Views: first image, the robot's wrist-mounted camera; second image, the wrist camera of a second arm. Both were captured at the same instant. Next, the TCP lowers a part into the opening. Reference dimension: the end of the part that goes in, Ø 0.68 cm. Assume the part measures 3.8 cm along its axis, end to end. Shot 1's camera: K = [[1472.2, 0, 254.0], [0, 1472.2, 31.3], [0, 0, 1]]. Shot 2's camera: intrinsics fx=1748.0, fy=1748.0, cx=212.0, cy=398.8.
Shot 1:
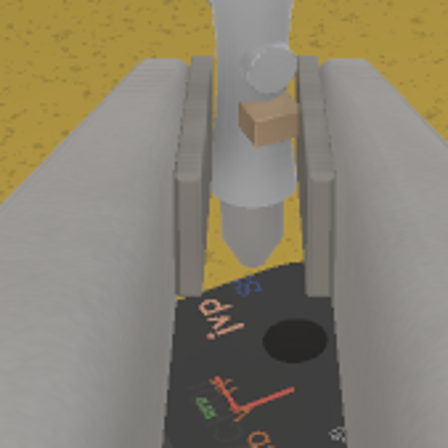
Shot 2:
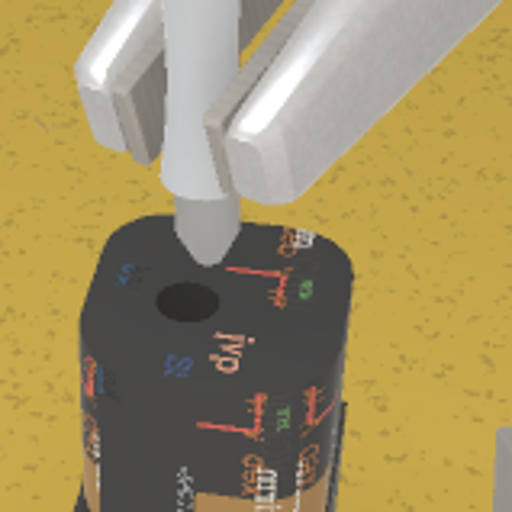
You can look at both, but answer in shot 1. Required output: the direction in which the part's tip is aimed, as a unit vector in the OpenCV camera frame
[0.00, 0.86, 0.51]
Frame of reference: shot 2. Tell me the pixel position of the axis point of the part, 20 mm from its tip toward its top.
x=203, y=95
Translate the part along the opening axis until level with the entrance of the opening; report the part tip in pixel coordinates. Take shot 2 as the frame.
x=206, y=326
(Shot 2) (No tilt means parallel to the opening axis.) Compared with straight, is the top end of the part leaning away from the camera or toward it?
Away
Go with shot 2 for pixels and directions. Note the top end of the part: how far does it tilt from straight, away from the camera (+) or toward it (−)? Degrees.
2°
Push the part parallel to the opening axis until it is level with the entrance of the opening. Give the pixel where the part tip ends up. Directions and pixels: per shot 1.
x=257, y=327
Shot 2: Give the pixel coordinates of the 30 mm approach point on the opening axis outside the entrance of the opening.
x=192, y=74
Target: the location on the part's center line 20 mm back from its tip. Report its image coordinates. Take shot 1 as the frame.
x=252, y=105
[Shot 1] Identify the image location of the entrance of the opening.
x=295, y=339
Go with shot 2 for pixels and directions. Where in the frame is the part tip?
x=208, y=256
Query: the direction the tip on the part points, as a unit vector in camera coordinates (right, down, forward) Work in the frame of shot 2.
[0.02, 0.75, 0.66]
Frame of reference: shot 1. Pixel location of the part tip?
x=252, y=258
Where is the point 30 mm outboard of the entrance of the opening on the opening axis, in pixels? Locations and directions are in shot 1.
x=280, y=115
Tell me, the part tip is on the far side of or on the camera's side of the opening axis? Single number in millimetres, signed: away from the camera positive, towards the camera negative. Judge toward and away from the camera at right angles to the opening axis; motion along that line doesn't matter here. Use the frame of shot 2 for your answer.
-4.2
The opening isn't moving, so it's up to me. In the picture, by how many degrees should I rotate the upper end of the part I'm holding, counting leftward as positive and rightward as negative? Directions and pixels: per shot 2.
-3°
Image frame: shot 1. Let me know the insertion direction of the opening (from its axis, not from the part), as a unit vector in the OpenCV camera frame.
[0.06, 0.86, 0.50]
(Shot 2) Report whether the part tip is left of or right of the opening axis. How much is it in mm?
2.2 mm right
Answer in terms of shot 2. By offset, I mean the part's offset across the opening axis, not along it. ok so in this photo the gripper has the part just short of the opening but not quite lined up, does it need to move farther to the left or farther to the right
farther to the left
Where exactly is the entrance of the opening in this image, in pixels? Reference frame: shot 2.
x=187, y=301
